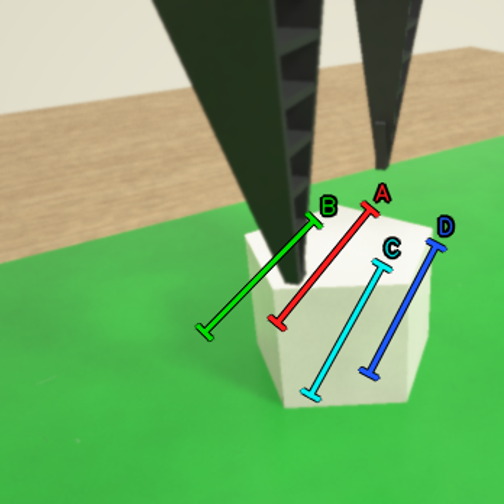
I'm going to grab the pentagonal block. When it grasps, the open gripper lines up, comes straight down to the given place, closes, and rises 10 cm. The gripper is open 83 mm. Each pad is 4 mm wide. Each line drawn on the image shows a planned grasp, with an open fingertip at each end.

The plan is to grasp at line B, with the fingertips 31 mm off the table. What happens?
It slips out as the fingers close.
